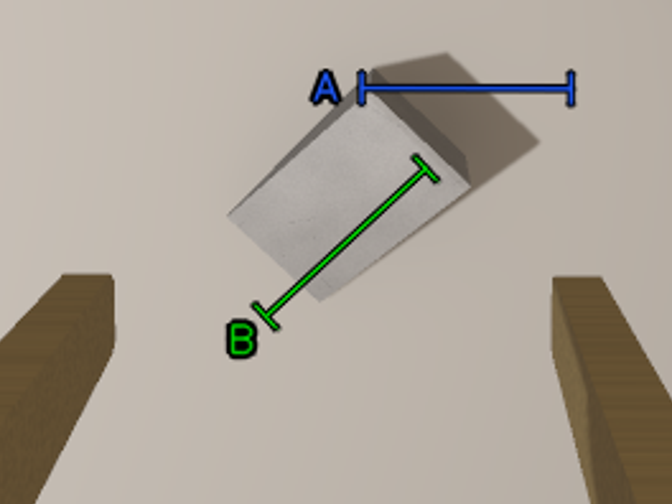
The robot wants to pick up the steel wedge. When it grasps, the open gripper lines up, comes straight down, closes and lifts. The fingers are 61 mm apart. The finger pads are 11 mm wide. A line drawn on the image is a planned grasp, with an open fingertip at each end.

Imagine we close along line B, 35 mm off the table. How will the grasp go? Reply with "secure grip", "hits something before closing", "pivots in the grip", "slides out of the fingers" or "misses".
misses
